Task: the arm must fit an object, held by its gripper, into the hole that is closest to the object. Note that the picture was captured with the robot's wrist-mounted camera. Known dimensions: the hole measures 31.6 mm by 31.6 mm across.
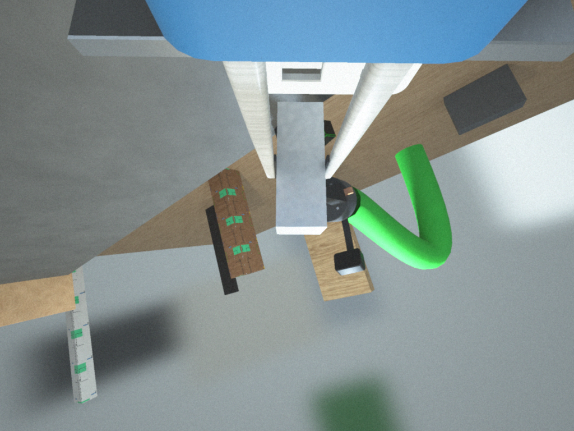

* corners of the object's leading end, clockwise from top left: [277, 101], [323, 102], [317, 127], [278, 127]

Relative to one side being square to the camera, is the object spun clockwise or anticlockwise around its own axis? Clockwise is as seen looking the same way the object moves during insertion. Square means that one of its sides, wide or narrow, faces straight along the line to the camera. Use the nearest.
clockwise
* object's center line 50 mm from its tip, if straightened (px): [299, 181]
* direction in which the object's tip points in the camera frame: [0.00, -0.98, 0.21]
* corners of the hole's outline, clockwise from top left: [281, 47], [326, 48], [320, 81], [282, 80]

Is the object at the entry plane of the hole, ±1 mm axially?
no
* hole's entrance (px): [302, 65]
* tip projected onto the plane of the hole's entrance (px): [298, 65]
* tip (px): [299, 115]
